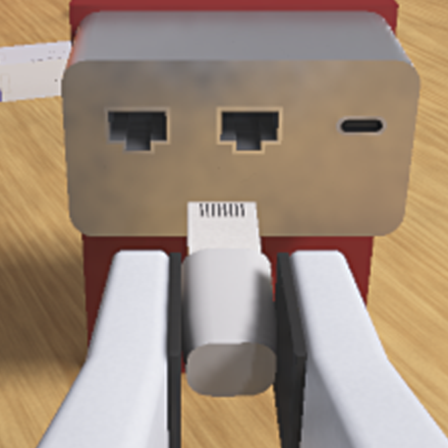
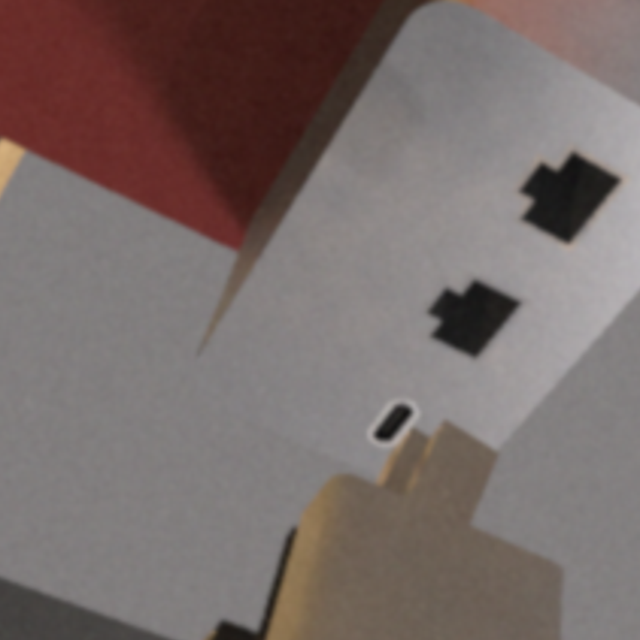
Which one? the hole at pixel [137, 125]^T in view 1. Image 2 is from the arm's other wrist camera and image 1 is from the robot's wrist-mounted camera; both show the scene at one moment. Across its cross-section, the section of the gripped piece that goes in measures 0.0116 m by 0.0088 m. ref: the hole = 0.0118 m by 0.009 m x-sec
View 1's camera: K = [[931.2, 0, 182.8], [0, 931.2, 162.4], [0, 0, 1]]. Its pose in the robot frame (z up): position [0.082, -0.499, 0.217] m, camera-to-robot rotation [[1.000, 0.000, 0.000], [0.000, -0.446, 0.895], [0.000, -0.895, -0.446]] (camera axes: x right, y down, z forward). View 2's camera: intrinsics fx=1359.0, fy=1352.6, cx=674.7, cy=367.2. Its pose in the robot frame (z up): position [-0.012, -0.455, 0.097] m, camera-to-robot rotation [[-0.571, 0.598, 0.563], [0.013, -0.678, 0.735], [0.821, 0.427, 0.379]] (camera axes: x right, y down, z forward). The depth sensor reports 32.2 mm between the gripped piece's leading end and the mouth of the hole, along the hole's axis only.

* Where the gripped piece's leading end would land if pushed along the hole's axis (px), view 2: (482, 274)
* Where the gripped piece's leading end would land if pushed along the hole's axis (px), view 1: (215, 138)
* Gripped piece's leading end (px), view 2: (446, 465)
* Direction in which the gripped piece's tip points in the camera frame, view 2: [0.16, -0.60, 0.78]
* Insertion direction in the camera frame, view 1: [0.00, -0.45, 0.89]
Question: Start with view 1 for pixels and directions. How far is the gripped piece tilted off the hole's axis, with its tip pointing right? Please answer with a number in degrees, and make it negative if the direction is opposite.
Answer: -1
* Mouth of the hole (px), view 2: (570, 199)
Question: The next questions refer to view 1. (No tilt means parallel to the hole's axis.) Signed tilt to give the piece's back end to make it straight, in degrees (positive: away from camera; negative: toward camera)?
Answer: -10°
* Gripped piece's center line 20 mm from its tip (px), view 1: (226, 298)
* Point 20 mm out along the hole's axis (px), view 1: (132, 170)
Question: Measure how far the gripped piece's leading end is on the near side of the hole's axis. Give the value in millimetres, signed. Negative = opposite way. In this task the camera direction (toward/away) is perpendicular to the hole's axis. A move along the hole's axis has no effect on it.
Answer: -2.6
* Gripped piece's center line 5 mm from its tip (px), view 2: (432, 497)
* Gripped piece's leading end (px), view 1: (221, 216)
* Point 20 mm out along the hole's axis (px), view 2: (557, 309)
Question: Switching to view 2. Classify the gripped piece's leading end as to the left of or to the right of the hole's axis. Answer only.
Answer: Left
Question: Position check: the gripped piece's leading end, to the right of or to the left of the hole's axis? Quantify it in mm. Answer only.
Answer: Left, 9.0 mm
